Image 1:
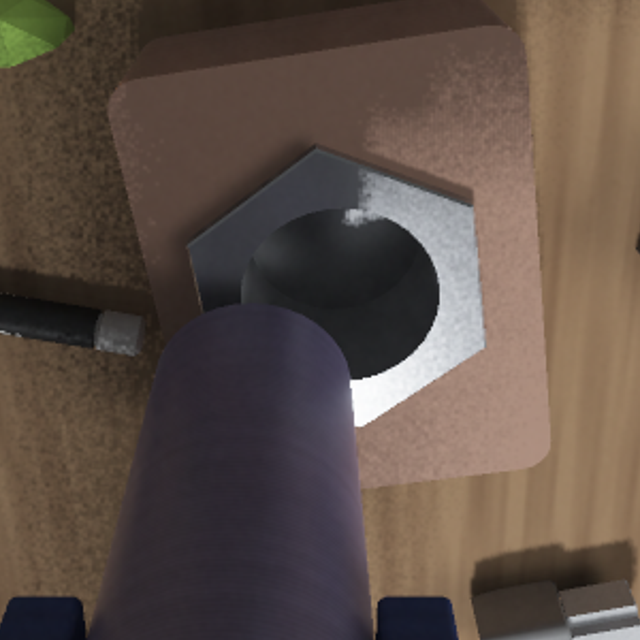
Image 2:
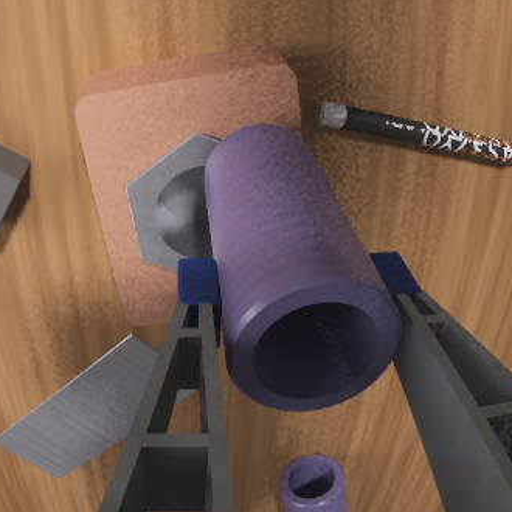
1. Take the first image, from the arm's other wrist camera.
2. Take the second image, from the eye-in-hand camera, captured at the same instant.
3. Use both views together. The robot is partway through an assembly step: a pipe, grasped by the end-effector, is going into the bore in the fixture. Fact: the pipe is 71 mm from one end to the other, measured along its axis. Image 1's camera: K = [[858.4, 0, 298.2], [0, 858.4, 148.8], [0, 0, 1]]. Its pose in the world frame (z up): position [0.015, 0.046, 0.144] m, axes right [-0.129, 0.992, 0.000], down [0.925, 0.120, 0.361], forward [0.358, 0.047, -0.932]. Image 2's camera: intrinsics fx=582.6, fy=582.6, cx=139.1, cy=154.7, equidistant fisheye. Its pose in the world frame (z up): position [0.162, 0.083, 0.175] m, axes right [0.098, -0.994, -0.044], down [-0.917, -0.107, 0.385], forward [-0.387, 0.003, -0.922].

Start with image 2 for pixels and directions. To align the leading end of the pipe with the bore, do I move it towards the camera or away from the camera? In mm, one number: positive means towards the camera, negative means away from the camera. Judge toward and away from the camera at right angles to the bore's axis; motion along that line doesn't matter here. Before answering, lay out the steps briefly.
Image 2: tip at [260, 177], bore at [208, 214]
Image 1: tip at [252, 388], bore at [340, 298]
Let g be the gap along the axis, d the offset away from image 2's camera, and s the offset to the right in image 2
s ≈ 16.5 mm
In image 2 it looks -8.2 mm out along the axis: 0.48 g + 0.87 d - 0.09 s = -8.2
In image 1 it looks 12.7 mm out along the axis: 0.52 g - 0.85 d + 0.12 s = 12.7
Solving: g = 4.2 mm, d = -10.0 mm
So: -10.0

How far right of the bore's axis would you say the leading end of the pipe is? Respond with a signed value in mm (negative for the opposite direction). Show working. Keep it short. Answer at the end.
Tip at [260, 177], bore at [208, 214]
Gap along the axis ≈ 4.2 mm
Pushed straight in, it lands at [258, 170]
Its miss has a component of 58.2 px right
Scale that way ≈ 3.53 px/mm
Offset = 58.2 / 3.53 = 16.5 mm
So: 16.5
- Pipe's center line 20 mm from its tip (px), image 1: [245, 479]
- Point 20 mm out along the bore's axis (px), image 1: [346, 376]
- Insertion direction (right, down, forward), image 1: [0.00, -0.36, 0.93]
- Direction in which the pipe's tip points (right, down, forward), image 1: [0.00, -0.36, 0.93]
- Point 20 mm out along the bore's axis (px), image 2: [213, 251]
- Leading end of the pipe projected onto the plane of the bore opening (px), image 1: [254, 372]

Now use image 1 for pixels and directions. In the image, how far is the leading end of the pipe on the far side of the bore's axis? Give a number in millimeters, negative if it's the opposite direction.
13.7

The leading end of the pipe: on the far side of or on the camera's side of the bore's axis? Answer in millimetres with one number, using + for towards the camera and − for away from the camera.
-13.7
